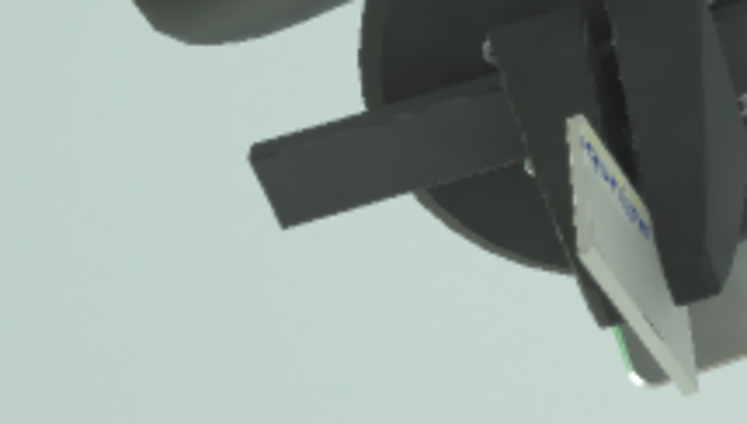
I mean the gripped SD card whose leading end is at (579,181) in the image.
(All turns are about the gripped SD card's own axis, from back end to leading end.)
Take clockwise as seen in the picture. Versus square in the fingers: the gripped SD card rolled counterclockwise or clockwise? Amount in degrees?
clockwise, 3.5°
